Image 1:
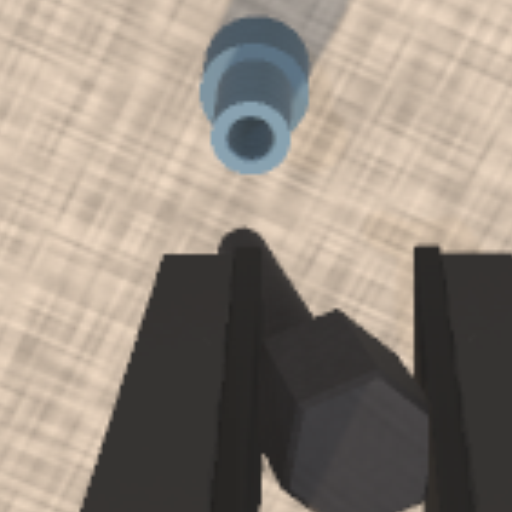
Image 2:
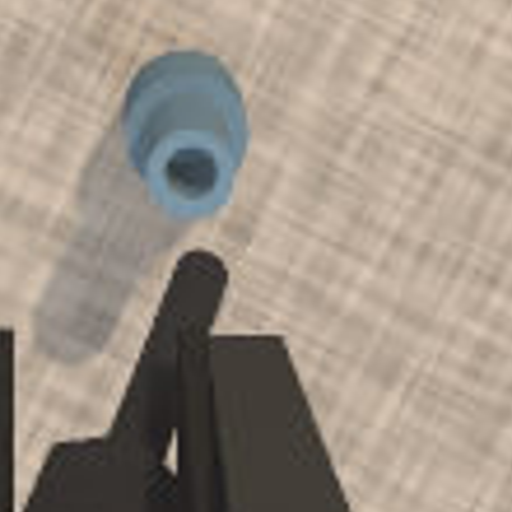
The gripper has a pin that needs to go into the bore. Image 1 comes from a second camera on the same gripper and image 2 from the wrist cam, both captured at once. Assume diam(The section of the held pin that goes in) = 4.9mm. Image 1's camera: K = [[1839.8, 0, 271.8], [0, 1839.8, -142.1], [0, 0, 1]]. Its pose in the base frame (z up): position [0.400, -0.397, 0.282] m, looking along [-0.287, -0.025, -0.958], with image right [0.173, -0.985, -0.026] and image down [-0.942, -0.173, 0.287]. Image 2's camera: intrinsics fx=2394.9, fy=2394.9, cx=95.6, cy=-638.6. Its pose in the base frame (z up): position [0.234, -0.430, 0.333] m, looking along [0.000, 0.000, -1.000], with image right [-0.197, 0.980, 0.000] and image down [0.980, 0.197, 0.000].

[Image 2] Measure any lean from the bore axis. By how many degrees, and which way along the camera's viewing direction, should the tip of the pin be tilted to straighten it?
8° away from the camera
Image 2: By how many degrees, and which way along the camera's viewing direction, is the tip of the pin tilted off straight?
8° toward the camera
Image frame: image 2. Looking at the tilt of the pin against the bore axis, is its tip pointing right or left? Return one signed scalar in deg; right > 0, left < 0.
15
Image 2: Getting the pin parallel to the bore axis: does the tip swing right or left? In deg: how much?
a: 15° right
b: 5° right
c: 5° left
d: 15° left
d
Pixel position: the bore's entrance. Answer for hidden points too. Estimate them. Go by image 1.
(250, 138)
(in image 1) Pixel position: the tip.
(241, 251)
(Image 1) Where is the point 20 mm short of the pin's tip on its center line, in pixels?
(286, 326)
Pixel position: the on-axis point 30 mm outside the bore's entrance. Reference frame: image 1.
(239, 273)
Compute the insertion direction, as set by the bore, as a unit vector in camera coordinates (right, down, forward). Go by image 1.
[0.03, -0.29, 0.96]
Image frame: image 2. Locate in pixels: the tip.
(201, 275)
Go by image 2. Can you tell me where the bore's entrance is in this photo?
(191, 174)
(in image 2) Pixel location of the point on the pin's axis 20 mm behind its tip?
(152, 404)
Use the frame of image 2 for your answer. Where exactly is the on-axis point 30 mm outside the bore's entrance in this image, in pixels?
(204, 291)
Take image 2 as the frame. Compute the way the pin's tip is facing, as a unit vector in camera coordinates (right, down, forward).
[0.24, -0.16, 0.96]
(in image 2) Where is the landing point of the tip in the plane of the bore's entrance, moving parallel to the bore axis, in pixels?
(190, 176)
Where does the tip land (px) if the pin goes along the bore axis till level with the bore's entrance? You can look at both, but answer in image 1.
(251, 137)
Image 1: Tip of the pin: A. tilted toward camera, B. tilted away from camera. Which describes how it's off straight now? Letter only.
B
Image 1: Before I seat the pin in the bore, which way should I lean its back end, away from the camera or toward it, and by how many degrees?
Away from the camera, by 11 degrees.
